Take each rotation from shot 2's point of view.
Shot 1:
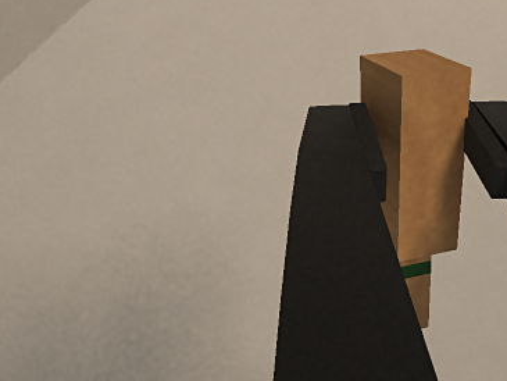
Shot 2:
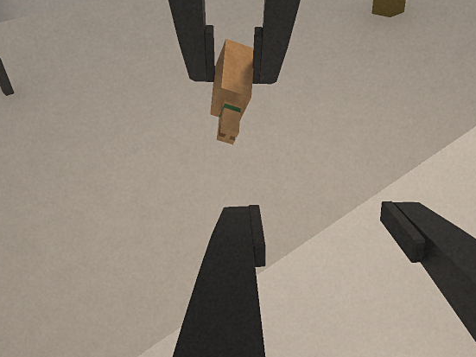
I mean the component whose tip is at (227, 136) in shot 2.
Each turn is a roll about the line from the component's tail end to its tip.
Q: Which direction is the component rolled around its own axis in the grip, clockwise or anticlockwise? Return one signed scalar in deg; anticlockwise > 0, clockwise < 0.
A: -19
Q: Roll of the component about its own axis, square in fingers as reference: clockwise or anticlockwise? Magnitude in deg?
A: 19° clockwise
